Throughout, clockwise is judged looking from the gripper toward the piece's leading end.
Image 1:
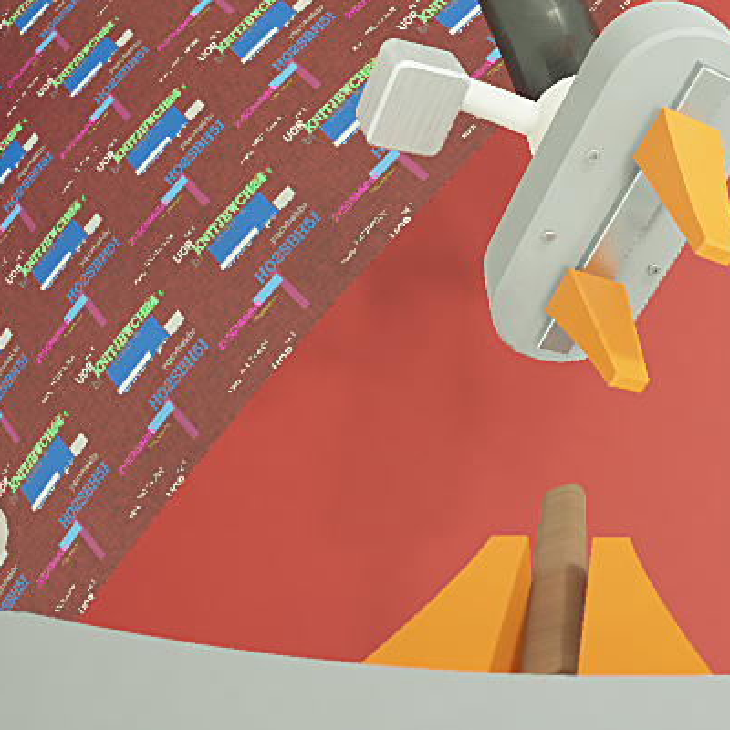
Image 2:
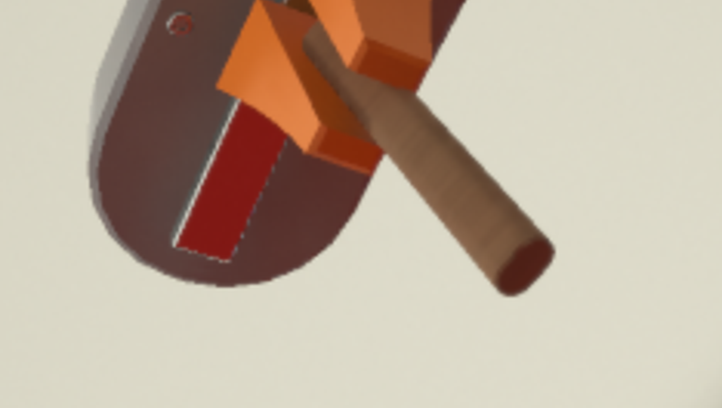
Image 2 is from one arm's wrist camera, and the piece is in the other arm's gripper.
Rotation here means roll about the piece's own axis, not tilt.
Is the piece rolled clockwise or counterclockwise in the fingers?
Counterclockwise
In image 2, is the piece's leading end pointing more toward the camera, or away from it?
Toward
